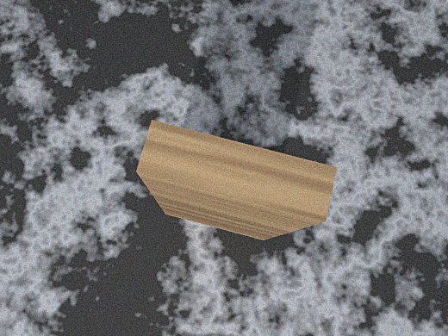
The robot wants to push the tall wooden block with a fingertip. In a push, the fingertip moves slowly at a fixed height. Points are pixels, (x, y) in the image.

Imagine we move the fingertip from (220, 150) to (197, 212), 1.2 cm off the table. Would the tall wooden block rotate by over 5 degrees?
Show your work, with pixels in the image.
In the image, it goes mostly down.
The center of mass is at (224, 198). Projected to the push's height, it's at (219, 210).
The push's line passes left of the center of mass.
Pushing down, left of the center of mass, turns it counterclockwise.
Answer: Yes.
